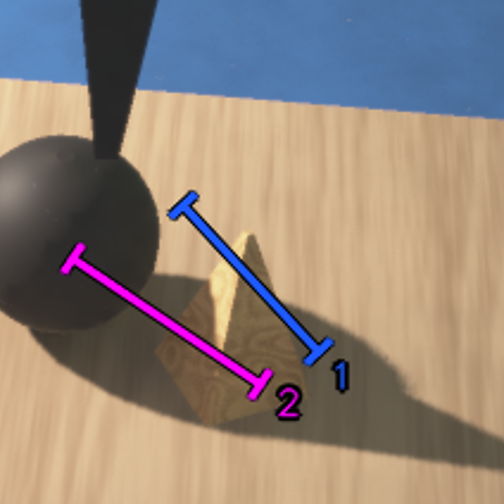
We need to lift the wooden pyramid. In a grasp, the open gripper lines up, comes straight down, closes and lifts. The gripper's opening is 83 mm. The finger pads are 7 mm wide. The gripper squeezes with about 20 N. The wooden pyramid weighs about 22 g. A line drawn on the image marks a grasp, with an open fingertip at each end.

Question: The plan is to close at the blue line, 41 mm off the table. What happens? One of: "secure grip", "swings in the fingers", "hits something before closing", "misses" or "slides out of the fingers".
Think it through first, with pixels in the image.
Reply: Open fingertips: (183, 205) and (318, 351)
Way in: clear.
The fingers overlap it by 22 mm from their tips.
Width at the pads: 15 mm
Once gripped, the pads press on it about 15° from head-on.
Weight: about 22 g
Center of mass: (236, 337), 4 mm horizontally from the middle of where it's gripped
The pads can hold that.
Answer: secure grip
